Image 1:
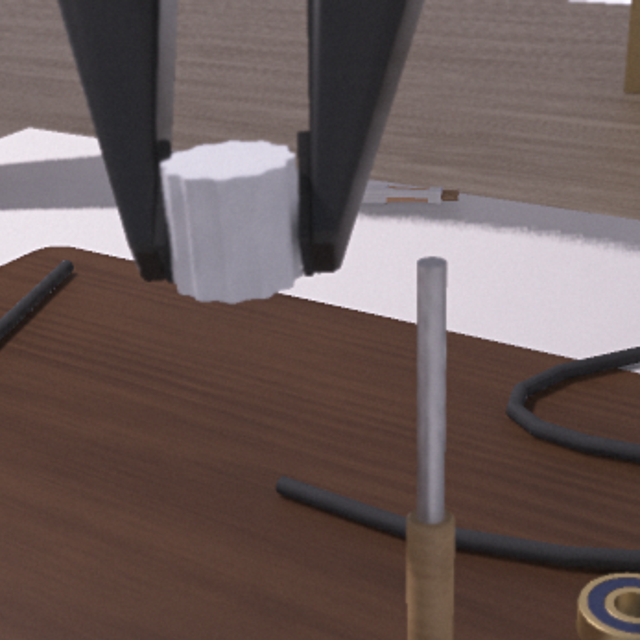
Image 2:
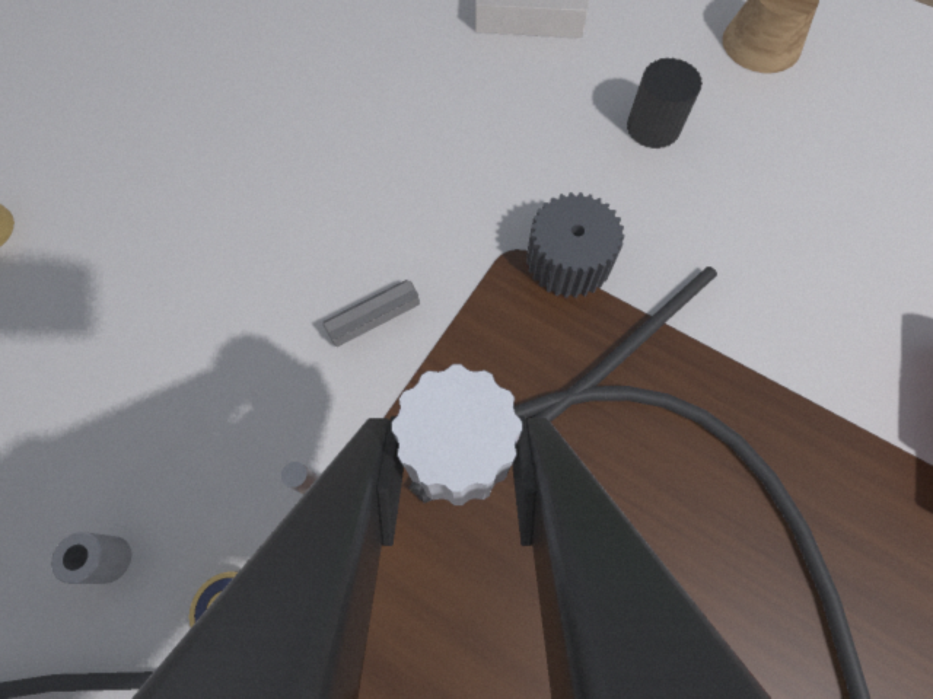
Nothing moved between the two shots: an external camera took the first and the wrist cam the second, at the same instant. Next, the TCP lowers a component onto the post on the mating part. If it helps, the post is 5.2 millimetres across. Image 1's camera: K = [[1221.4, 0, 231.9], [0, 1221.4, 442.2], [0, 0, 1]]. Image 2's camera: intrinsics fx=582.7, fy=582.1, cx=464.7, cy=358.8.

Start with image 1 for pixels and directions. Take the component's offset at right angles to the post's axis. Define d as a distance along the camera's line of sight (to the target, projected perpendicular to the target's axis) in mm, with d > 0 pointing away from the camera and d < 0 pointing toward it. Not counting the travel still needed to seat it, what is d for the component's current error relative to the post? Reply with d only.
-3.8
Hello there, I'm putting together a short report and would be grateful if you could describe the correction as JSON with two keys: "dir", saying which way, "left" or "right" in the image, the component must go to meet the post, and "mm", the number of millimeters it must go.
{"dir": "right", "mm": 33.2}
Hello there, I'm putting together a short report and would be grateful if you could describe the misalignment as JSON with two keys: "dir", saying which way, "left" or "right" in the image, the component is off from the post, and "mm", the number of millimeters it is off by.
{"dir": "left", "mm": 33.2}
